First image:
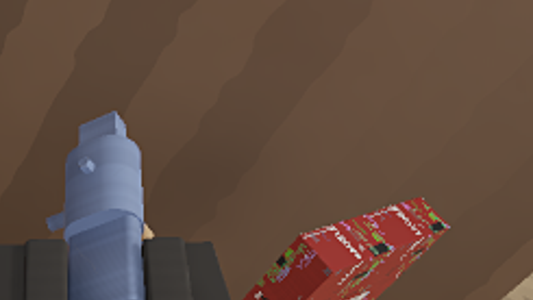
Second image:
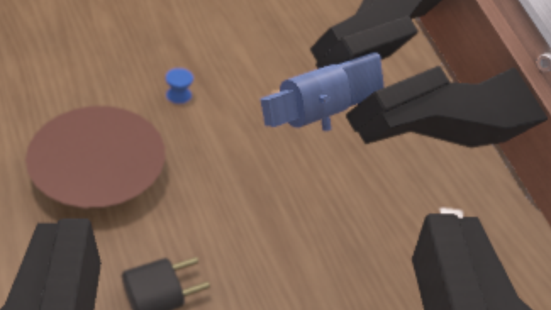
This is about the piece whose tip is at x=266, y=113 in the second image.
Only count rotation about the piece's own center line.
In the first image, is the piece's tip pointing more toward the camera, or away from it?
Away

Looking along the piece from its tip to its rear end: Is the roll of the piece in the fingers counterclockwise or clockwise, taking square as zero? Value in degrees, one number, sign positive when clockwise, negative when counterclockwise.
31
